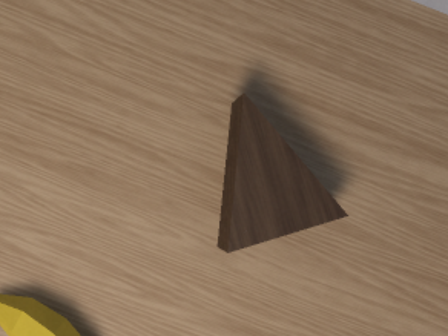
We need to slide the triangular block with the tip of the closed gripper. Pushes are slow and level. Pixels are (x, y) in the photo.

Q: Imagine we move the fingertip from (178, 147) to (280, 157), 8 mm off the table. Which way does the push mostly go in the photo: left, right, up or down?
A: right

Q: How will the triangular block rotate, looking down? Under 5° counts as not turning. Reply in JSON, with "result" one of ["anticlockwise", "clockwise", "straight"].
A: {"result": "clockwise"}
